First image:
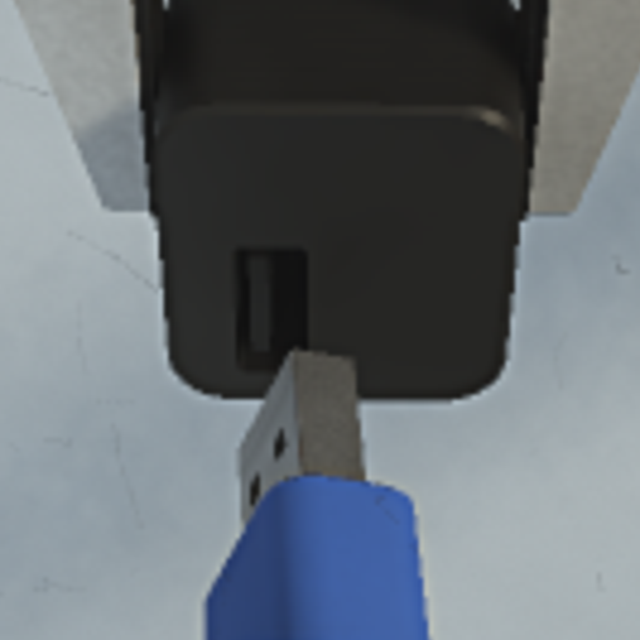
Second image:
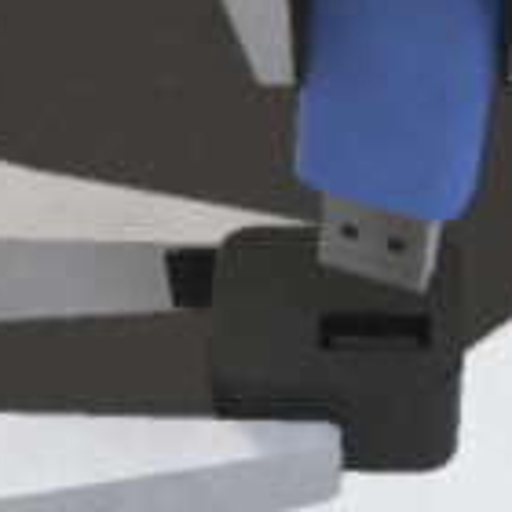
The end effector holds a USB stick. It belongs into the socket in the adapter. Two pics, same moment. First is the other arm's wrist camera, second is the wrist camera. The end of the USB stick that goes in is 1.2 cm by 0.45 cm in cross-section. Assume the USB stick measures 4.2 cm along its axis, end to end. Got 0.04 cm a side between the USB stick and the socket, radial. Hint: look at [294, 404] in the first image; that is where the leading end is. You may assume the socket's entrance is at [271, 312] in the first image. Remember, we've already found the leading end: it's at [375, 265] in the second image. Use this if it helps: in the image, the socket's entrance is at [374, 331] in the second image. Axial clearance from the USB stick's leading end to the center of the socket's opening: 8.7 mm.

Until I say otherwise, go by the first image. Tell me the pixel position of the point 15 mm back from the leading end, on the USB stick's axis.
[308, 590]
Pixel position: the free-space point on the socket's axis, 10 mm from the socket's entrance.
[267, 417]
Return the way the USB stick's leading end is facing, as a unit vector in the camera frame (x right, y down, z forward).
[-0.05, -0.79, 0.61]
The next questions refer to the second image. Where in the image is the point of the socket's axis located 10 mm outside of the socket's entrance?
[375, 270]
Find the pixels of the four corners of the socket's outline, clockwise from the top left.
[318, 313], [431, 313], [432, 349], [317, 348]
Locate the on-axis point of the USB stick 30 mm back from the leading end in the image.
[400, 34]
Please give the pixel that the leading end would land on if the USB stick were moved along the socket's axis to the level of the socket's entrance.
[375, 319]
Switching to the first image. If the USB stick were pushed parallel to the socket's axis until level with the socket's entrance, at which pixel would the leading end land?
[296, 313]
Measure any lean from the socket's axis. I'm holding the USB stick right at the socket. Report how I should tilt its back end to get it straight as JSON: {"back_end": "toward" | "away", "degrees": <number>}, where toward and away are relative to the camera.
{"back_end": "toward", "degrees": 4}
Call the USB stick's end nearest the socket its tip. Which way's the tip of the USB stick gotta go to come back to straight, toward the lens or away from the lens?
Away
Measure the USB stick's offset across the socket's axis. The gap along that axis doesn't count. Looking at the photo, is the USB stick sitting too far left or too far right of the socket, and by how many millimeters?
Too far right, 1.8 mm
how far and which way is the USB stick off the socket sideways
1.8 mm right
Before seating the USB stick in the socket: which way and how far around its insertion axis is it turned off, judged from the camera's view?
clockwise 19°
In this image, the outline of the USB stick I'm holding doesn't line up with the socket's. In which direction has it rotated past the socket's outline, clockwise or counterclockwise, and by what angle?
Clockwise, 19°.
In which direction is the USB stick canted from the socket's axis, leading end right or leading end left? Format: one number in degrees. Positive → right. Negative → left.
-5
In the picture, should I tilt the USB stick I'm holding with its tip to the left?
No
